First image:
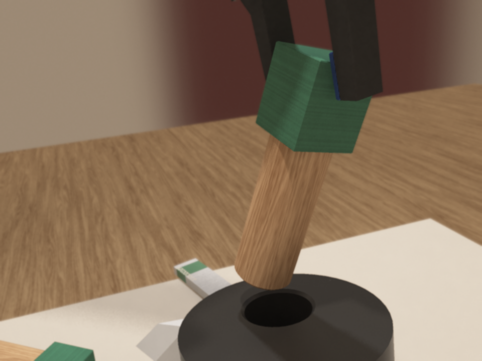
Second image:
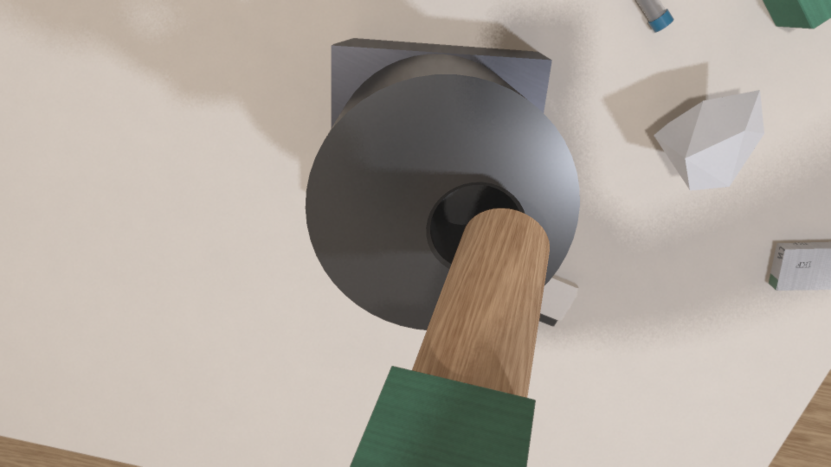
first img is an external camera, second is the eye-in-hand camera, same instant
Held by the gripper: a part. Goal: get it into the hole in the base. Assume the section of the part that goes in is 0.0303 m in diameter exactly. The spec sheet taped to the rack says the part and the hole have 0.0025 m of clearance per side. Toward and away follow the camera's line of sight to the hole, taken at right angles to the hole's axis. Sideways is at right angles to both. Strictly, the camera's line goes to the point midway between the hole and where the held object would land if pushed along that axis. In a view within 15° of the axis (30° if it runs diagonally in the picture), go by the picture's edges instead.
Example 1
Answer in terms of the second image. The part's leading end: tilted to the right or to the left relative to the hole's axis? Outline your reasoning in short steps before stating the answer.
Leading end at (506,241)
50 mm back along its center line: (478,345)
If it were straight, that would be at (537,318)
The difference has a component of 64.7 px to the left
At about 3.69 px/mm, that's 64.7 / 3.69 = 17.5 mm
Its rear end leans asin(17.5 / 50) = 20° that way, so its leading end points to the right
Answer: right

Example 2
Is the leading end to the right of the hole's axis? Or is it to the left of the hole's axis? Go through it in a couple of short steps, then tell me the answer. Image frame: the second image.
Leading end at (506,241), hole at (476,230)
Gap along the axis ≈ 16.0 mm
Pushed straight in, it lands at (499,224)
Its miss has a component of 23.2 px to the right
Scale that way ≈ 2.66 px/mm
Offset = 23.2 / 2.66 = 8.7 mm
Answer: right

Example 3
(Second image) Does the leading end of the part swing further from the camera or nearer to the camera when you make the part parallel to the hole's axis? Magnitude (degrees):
further, 6 degrees

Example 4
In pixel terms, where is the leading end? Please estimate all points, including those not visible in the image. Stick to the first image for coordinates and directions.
(261,274)

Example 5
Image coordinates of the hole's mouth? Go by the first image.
(277,306)

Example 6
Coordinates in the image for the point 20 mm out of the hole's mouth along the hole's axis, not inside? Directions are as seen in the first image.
(274,271)

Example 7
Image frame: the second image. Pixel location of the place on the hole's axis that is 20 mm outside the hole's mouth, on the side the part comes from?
(483,252)

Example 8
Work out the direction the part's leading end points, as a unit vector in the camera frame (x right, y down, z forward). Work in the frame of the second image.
[0.28, -0.57, 0.77]

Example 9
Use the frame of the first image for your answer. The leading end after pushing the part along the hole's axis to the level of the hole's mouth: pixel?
(264,302)

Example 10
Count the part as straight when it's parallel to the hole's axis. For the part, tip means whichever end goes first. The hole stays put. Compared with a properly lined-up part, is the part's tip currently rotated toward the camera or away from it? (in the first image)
The tip is rotated 8° away from the camera.

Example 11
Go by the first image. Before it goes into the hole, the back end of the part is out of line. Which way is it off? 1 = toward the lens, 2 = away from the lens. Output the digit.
1
